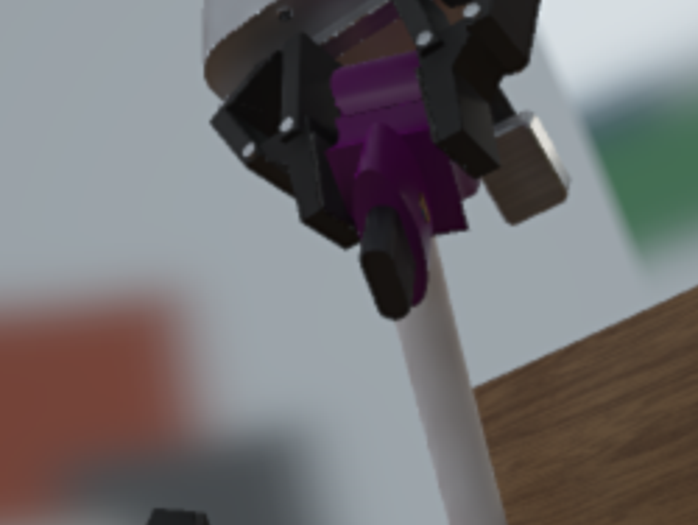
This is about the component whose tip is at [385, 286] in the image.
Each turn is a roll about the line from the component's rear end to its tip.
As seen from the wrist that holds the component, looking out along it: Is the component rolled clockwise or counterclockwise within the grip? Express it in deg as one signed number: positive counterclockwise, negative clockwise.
20
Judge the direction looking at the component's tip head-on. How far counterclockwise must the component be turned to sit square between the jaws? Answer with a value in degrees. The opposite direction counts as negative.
20
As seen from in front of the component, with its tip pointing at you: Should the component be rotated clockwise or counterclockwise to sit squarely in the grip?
counterclockwise
